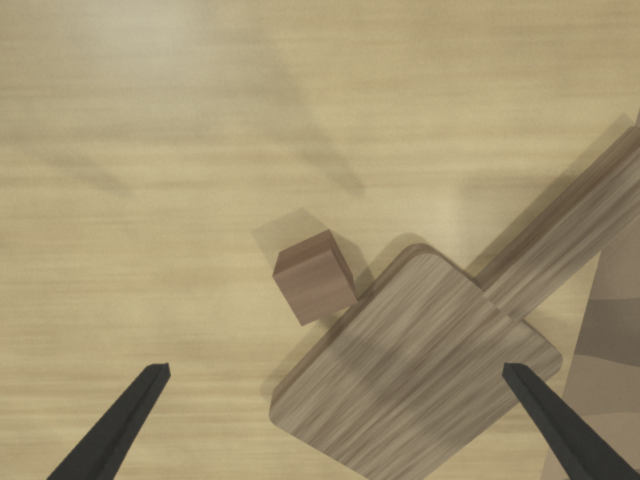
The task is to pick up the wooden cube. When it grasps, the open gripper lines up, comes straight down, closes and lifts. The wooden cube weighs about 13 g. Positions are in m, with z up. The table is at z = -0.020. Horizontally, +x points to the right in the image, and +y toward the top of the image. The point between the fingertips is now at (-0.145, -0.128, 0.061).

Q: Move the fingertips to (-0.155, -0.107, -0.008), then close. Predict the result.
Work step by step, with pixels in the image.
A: Open fingertips: (204, 225) and (414, 224)
Their height above the table: 0.012 m
Way in: clear.
Between the pads: nothing. They close 0.004 m to the side of it.
Answer: The fingers miss it, and close on air.

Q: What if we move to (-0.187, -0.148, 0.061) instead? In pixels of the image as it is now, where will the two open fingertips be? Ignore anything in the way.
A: (42, 421) and (353, 421)

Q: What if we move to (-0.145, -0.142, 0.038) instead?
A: (202, 354) and (463, 354)

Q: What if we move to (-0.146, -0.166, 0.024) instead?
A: (215, 381) and (439, 381)

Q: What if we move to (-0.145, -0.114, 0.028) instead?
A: (202, 274) and (464, 273)
